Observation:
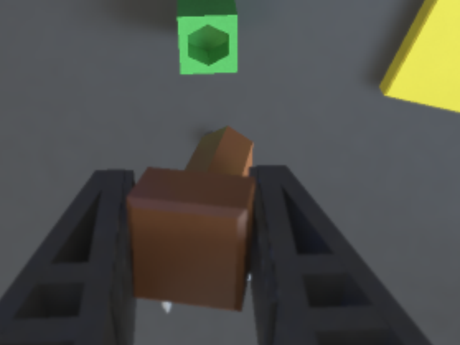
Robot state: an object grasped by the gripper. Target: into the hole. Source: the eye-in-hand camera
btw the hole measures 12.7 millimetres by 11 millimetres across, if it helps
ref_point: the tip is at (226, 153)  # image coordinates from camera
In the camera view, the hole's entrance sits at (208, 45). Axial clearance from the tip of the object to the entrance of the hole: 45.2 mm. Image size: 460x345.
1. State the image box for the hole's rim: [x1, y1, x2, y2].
[187, 25, 228, 64]

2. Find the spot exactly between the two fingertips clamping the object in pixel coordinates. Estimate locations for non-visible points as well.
(192, 204)

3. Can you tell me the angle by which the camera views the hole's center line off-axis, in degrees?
29

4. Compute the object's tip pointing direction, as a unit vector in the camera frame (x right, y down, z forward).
[0.17, -0.34, 0.92]

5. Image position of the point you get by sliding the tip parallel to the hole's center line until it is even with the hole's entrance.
(215, 45)

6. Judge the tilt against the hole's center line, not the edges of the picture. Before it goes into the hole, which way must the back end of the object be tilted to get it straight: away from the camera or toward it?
The back end must be tilted 18° away from the camera.

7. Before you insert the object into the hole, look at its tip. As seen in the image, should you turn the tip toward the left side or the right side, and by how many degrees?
The left side, 11 degrees

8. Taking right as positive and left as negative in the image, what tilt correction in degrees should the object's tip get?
-11°

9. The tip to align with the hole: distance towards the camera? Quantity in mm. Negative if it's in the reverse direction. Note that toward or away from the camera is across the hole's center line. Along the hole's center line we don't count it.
0.3

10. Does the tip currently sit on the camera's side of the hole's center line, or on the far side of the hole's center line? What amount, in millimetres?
0.3 mm to the far side

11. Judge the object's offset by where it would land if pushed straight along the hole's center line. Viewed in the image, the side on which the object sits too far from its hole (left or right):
Right

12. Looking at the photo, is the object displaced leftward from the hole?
No
